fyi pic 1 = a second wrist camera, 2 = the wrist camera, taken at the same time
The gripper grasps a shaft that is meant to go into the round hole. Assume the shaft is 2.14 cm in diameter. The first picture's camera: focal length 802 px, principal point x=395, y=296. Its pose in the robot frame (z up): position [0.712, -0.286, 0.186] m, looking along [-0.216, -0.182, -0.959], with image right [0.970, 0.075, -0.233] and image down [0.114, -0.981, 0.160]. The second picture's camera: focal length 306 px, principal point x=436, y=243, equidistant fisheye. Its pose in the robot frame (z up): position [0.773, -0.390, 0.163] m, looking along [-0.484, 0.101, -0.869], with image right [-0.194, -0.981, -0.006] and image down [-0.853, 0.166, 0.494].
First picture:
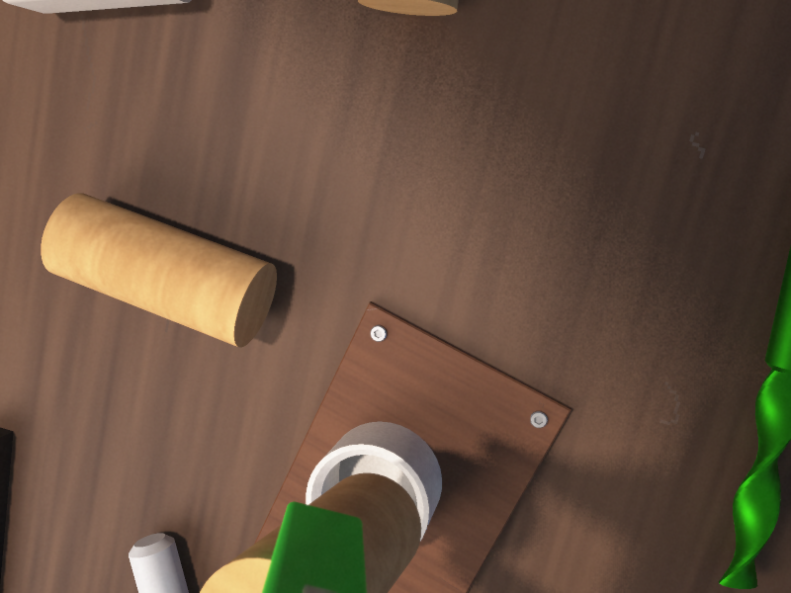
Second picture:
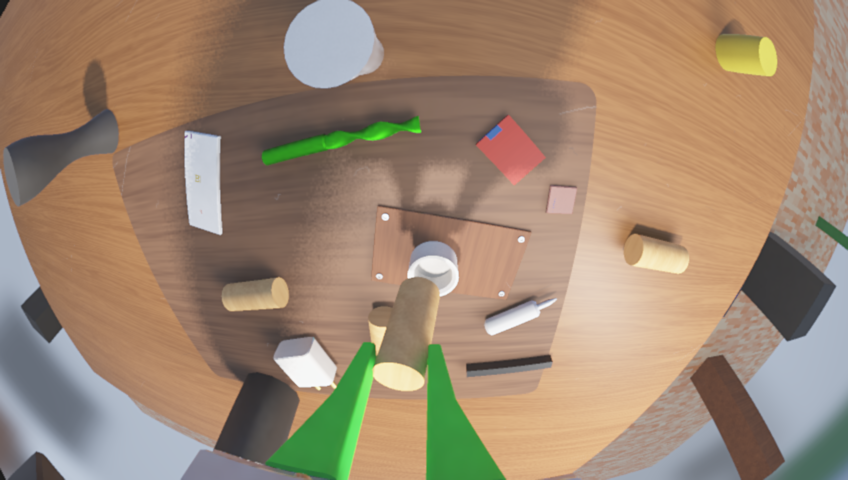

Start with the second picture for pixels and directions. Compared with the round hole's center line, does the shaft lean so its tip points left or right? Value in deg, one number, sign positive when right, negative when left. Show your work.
Tip at x=419, y=292
50 mm back along its center line: x=398, y=374
If it were straight, that would be at x=413, y=370
The difference has a component of 15.0 px left
At about 2.5 px/mm, that's 15.0 / 2.5 = 6.0 mm
Its back end leans asin(6.0 / 50) = 7° that way, so its tip points right
Answer: 7
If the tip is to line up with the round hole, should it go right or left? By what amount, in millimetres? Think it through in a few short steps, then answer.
Tip at x=419, y=292, round hole at x=433, y=277
Gap along the axis ≈ 20.1 mm
Pushed straight in, it lands at x=421, y=270
Its miss has a component of 12.0 px left
Scale that way ≈ 1.74 px/mm
Offset = 12.0 / 1.74 = 6.9 mm
Answer: 6.9 mm right
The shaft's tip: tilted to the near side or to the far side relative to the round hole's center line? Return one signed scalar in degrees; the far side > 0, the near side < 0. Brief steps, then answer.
If it were straight, the shaft would be seen about 39° from end-on
It's seen about 44° from end-on
Its back end leans 44 - 39 = 5° to the far side, so its tip points to the near side
Answer: -5
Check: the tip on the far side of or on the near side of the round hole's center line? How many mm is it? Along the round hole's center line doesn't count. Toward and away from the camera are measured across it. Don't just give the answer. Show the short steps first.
The second picture: tip at x=419, y=292, round hole at x=433, y=277
The first picture: tip at x=370, y=525, round hole at x=366, y=505
Let g be the gap along the axis, d the offset away from the second picture's camera, and s the offset to the right in the second picture
s ≈ -6.9 mm
In the second picture it looks 8.1 mm out along the axis: 0.59 g + 0.81 d + 0.03 s = 8.1
In the first picture it looks 2.8 mm across the axis (right is positive): -0.98 d + 0.21 s = 2.8
Solving: g = 20.0 mm, d = -4.3 mm
Answer: 4.3 mm to the near side
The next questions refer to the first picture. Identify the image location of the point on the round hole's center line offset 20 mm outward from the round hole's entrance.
x=340, y=545
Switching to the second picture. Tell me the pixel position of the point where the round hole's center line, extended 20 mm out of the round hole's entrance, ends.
x=432, y=299
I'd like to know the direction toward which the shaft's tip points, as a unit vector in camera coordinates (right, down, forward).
[0.13, -0.55, 0.82]
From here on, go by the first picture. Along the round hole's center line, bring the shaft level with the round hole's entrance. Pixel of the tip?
x=393, y=487
